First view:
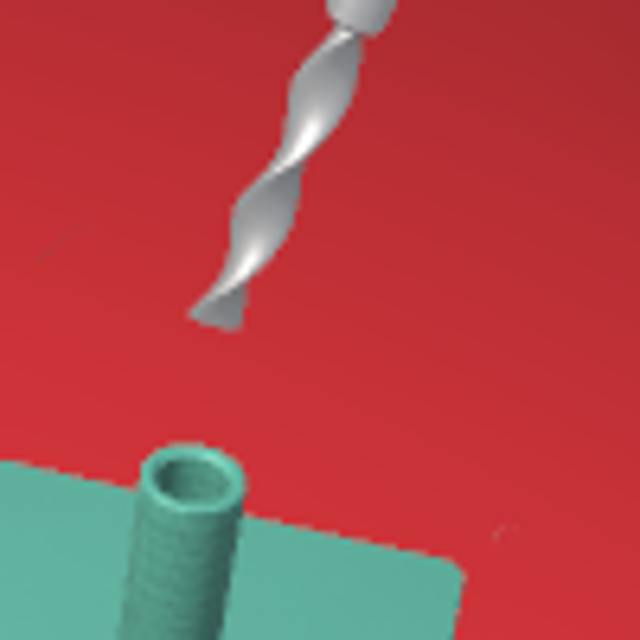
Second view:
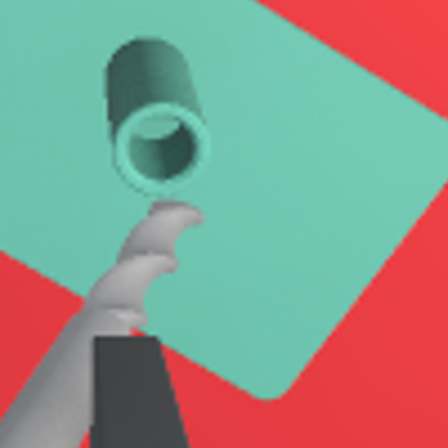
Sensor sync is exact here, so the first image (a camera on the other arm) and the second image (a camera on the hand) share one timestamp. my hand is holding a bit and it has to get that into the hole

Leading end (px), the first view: (214, 319)
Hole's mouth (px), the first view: (194, 476)
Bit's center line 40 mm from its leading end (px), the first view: (331, 69)
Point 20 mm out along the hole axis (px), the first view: (210, 362)
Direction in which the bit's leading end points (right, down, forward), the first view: [-0.31, 0.80, 0.51]
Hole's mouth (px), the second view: (161, 151)
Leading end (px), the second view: (177, 212)
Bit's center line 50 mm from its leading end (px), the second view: (93, 347)
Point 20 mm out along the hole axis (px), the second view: (170, 196)
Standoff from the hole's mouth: 27.5 mm
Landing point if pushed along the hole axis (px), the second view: (164, 148)
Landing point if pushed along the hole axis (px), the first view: (191, 478)
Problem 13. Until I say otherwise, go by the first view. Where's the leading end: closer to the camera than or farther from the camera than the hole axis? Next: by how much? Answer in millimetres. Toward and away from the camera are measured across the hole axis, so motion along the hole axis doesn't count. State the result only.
Closer, 0.6 mm
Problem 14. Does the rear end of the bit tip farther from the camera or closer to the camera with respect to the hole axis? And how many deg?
Farther, 3.5 deg
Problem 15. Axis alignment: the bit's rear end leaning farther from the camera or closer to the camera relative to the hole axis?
Farther
